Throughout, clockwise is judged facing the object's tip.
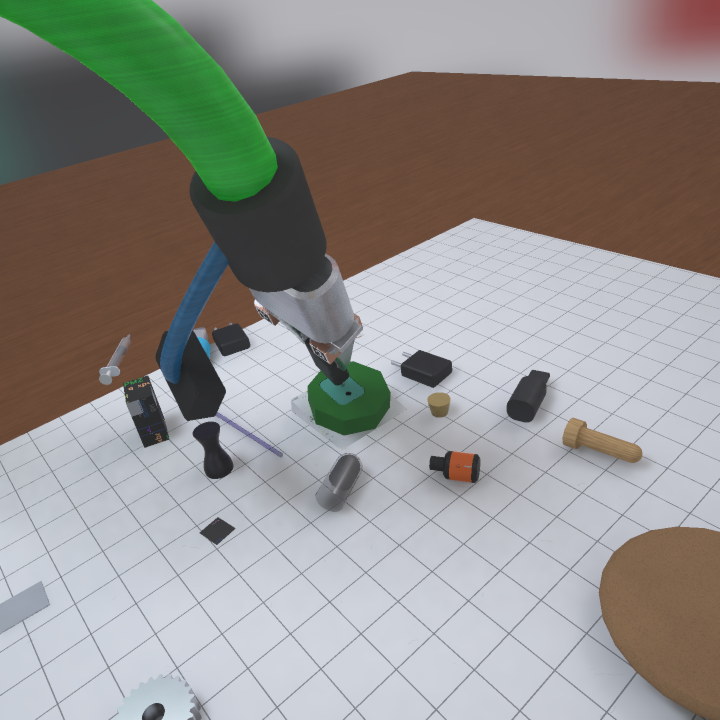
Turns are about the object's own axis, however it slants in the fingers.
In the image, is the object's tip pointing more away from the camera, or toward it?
Away
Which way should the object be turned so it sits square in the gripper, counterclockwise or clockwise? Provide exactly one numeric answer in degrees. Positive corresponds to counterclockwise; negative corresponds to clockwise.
-9.5
